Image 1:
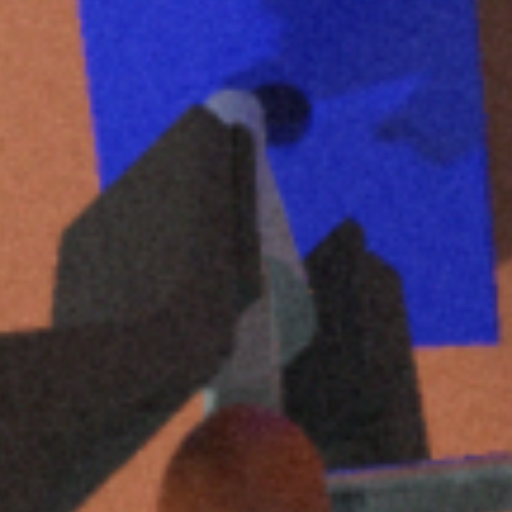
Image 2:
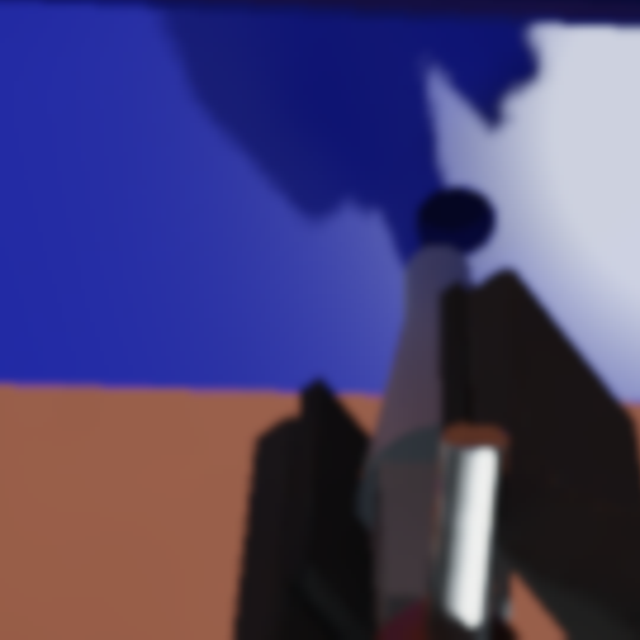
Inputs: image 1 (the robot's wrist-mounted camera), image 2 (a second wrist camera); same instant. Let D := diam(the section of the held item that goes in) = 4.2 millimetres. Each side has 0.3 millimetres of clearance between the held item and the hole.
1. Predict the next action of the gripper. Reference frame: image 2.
Swing the held item's back end 6.4° away from the viewer, pivoting on its tip. Move the held item 1.4 mm to the right and 2.7 mm toward the viewer. Then guide it straight in.
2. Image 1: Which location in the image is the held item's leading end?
[231, 116]
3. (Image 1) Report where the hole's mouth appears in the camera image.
[278, 115]
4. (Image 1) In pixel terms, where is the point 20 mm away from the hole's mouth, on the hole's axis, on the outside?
[256, 311]
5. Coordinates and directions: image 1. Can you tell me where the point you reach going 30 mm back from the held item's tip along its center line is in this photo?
[241, 412]
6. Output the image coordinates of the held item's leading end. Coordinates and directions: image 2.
[437, 276]
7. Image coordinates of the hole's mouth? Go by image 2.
[456, 222]
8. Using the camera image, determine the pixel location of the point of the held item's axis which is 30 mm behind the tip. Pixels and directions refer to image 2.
[445, 603]
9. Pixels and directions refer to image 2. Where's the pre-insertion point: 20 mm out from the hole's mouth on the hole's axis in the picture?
[479, 447]
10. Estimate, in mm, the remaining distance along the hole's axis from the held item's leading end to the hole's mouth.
1.3 mm
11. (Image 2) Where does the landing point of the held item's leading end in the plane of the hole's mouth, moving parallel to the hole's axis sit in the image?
[436, 263]
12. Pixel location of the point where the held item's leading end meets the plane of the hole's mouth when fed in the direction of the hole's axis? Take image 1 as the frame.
[233, 105]
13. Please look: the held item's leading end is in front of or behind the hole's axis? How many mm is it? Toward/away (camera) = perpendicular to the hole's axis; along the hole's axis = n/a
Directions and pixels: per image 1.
in front, 0.3 mm
